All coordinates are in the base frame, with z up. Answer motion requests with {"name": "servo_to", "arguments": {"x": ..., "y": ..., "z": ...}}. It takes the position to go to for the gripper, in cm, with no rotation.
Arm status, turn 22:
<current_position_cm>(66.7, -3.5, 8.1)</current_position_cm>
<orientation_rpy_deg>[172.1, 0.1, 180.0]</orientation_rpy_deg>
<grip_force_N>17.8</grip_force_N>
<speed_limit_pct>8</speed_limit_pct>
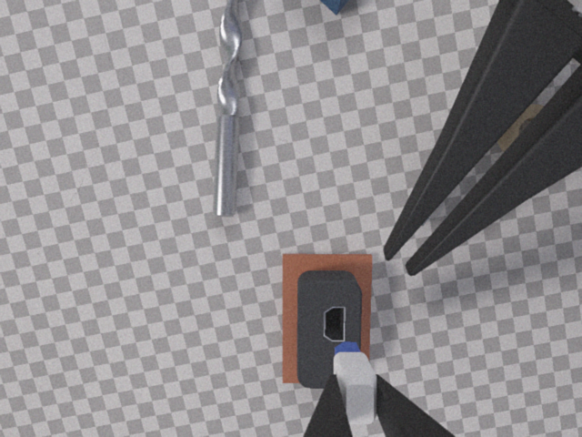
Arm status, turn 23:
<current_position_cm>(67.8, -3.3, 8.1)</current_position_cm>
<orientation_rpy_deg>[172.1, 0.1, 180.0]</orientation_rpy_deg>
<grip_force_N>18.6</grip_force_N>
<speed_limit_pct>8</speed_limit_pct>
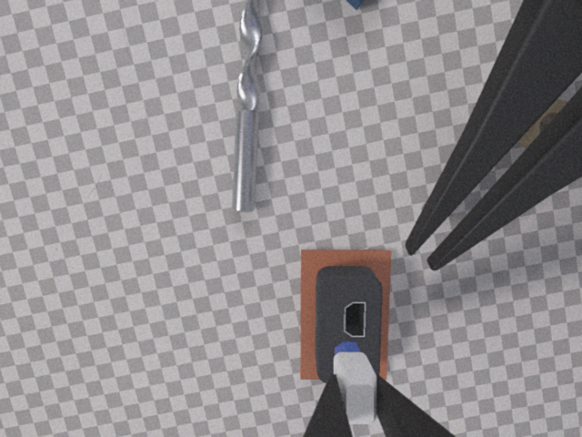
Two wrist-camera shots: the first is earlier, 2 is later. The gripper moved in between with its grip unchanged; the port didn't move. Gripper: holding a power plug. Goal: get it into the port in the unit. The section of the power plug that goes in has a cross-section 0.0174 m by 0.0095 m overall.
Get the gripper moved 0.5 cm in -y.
{"name": "servo_to", "arguments": {"x": 67.8, "y": -3.8, "z": 8.1}}
